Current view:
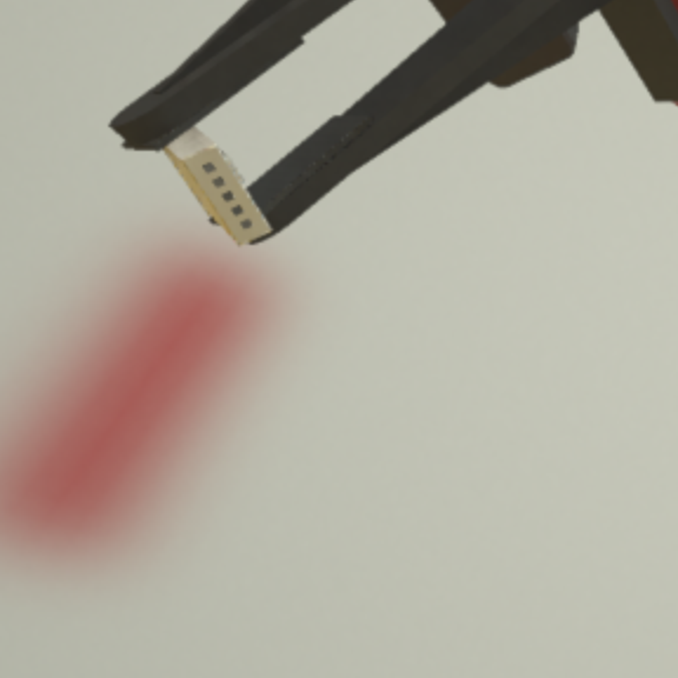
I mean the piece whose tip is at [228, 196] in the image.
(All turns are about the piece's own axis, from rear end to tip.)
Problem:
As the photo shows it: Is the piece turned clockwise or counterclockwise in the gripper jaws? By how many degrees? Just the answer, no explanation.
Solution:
Clockwise, 13 deg

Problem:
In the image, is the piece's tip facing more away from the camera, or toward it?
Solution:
Toward

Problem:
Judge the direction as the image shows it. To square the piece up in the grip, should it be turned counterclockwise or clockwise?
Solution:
Counterclockwise
